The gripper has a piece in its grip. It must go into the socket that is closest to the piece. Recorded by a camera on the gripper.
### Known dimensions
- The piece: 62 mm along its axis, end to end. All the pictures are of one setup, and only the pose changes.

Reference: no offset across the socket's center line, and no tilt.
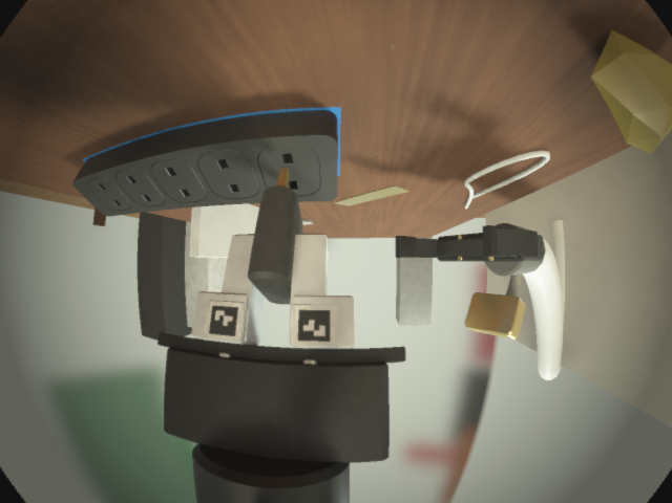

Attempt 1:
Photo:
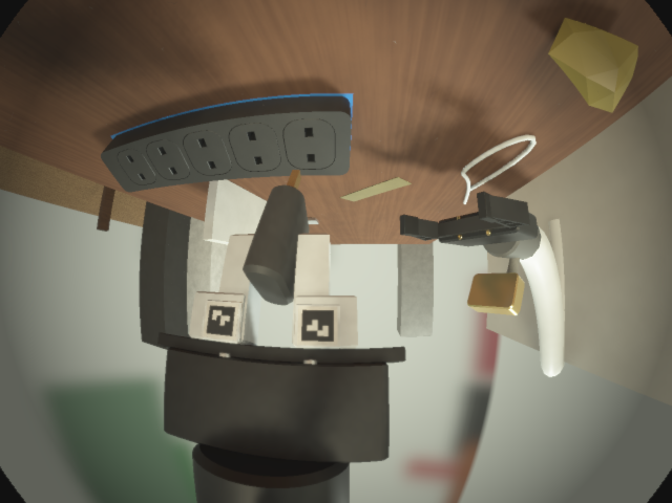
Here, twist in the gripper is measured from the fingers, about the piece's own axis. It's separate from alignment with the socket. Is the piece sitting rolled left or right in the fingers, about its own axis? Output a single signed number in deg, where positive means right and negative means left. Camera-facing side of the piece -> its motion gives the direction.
0
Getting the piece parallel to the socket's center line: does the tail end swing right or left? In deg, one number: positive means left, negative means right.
-7
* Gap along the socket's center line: 43 mm
